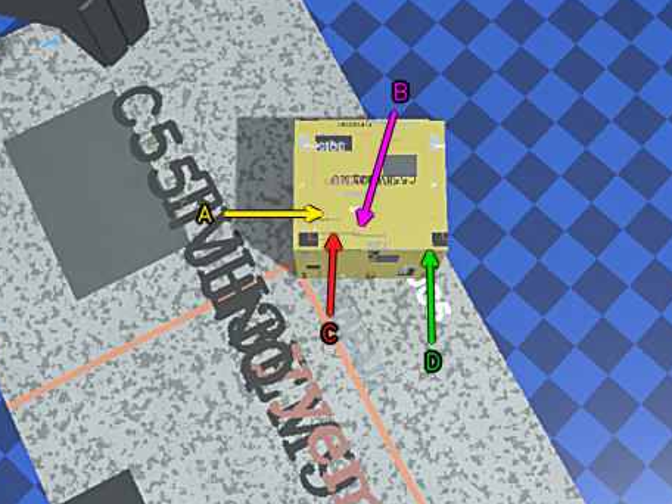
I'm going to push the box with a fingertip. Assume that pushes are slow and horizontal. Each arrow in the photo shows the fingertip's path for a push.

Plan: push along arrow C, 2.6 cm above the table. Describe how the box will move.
It slides, and turns clockwise by about 25° (seen from above).
